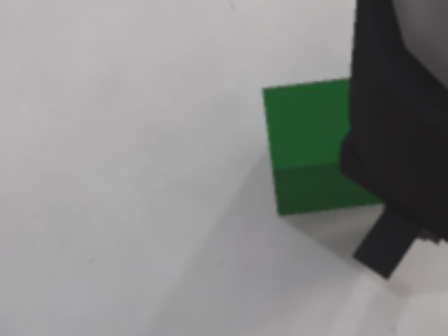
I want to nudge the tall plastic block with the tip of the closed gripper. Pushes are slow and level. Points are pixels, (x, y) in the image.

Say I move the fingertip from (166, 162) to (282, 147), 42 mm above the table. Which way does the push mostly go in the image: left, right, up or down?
right

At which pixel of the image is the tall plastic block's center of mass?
(334, 148)

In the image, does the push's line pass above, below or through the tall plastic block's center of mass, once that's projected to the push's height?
Through it

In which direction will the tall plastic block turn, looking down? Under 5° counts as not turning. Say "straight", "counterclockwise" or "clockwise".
straight
